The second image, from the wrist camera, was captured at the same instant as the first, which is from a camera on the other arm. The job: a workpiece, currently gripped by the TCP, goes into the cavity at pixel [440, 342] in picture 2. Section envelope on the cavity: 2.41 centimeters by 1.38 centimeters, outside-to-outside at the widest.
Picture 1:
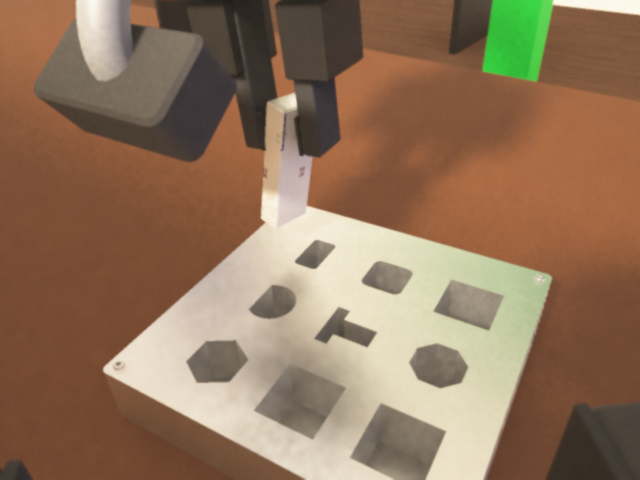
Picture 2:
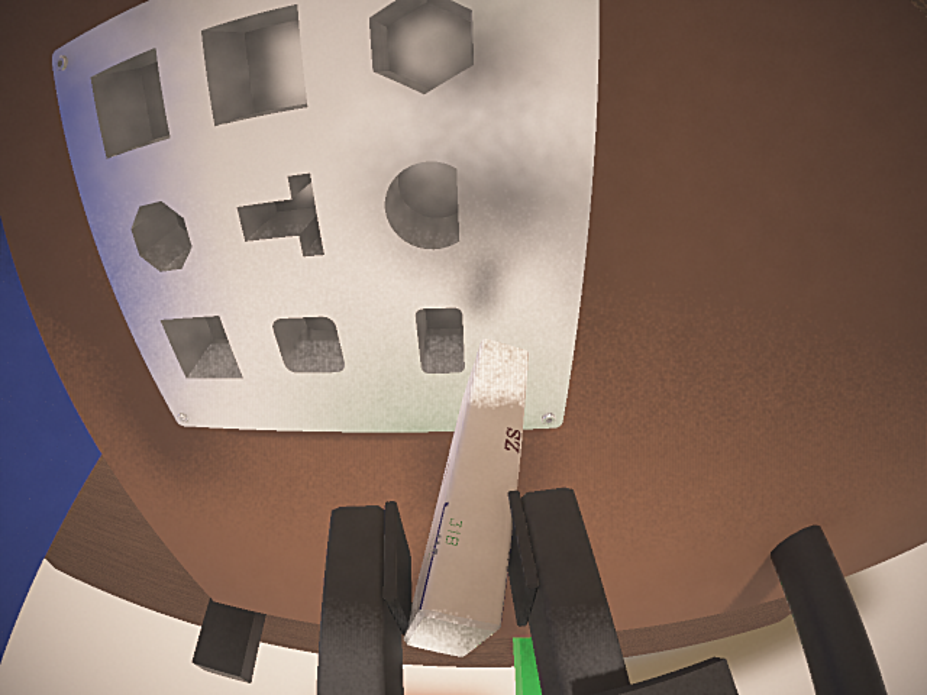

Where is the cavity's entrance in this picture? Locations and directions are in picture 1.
(315, 253)
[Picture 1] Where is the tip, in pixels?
(283, 216)
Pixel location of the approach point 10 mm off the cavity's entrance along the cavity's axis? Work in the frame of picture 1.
(314, 238)
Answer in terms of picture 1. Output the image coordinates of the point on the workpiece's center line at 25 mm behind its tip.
(287, 176)
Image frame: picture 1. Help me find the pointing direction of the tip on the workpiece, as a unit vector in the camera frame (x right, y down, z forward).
[-0.11, 0.75, 0.65]
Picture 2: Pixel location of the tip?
(494, 376)
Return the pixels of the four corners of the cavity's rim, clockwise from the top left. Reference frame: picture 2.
(414, 309), (462, 307), (465, 372), (421, 373)
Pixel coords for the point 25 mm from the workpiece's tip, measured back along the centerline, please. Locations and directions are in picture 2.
(481, 452)
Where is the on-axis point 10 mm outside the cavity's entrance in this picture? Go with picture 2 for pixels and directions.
(439, 362)
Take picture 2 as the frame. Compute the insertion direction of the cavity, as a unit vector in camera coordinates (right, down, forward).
[0.00, -0.59, 0.81]
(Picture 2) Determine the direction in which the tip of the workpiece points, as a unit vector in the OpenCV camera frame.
[0.16, -0.59, 0.79]
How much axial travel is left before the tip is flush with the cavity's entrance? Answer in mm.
23.3 mm
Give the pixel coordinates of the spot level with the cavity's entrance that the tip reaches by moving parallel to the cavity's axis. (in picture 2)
(489, 325)
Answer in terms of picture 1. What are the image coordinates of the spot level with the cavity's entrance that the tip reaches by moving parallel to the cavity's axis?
(286, 252)
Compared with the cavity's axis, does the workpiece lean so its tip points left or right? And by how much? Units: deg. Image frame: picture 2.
9.3 degrees right
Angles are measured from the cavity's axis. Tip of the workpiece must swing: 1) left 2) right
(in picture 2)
1
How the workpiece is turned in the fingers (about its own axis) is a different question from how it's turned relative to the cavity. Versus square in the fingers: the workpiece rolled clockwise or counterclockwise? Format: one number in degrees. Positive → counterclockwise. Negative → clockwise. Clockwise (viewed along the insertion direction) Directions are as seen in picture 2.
-15.0
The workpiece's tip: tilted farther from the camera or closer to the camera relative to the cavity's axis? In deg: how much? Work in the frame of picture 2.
0.5 degrees closer
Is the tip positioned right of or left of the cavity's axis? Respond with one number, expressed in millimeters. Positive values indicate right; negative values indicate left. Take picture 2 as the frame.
14.5
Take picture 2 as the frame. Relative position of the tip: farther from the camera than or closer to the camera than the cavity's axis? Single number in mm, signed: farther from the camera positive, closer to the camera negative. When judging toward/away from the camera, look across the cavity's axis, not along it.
-6.1
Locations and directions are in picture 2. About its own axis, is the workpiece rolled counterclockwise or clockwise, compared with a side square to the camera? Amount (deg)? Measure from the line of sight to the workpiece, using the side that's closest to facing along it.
8.5 degrees clockwise
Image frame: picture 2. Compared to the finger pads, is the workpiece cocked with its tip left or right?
Right
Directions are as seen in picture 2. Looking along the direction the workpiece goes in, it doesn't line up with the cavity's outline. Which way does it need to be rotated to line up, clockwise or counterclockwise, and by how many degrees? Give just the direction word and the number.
counterclockwise 15.1
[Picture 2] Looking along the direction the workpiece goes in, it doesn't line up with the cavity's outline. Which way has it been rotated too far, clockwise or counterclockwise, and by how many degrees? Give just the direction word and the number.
clockwise 15.1
